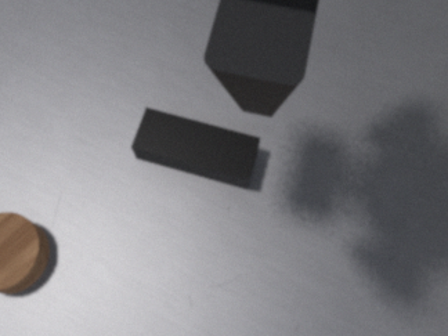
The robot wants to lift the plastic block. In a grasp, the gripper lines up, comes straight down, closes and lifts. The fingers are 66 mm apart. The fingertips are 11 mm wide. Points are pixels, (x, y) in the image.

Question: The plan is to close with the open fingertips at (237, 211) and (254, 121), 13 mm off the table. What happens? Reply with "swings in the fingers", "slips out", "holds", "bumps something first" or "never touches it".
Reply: holds
